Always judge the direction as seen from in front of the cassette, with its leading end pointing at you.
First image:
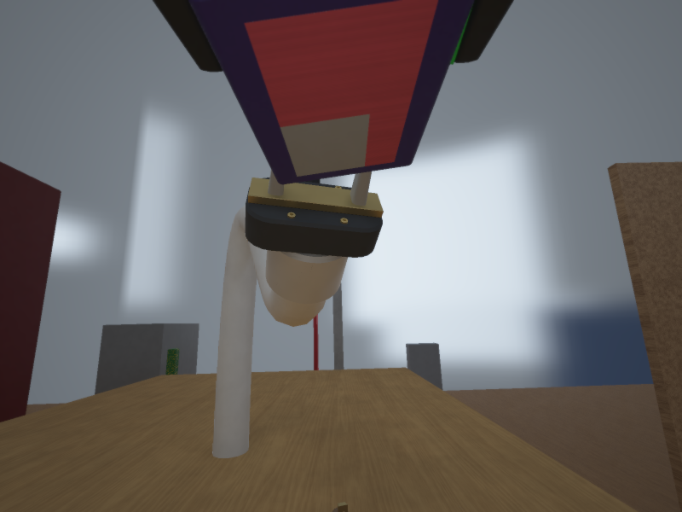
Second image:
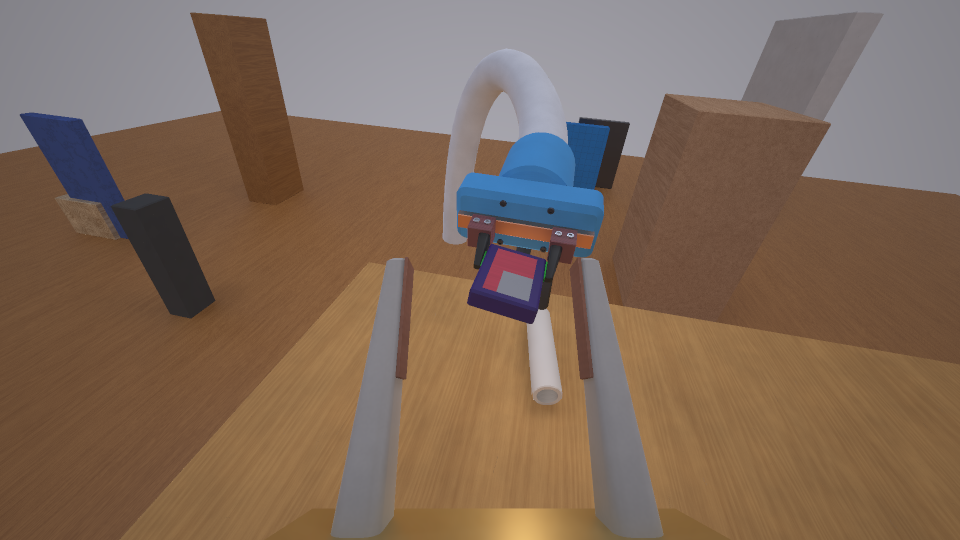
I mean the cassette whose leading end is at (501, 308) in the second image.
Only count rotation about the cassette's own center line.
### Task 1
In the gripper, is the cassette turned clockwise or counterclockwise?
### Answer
clockwise
